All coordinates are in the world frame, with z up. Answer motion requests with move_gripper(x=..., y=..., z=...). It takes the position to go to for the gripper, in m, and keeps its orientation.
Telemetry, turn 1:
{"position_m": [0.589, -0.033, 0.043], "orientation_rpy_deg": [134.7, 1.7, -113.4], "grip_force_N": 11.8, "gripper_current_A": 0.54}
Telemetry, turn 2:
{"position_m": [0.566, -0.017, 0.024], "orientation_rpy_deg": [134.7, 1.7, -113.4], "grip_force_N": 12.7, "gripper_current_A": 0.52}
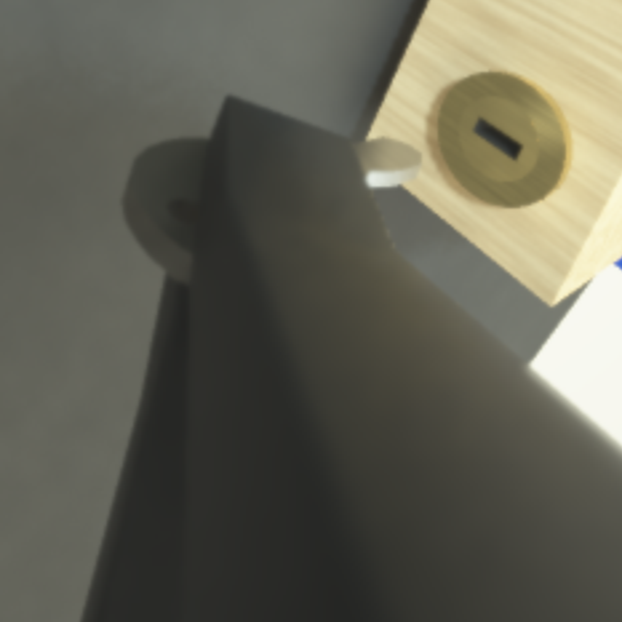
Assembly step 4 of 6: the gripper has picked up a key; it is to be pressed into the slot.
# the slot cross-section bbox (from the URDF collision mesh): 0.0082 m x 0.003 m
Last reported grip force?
12.7 N

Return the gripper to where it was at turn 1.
move_gripper(x=0.589, y=-0.033, z=0.043)
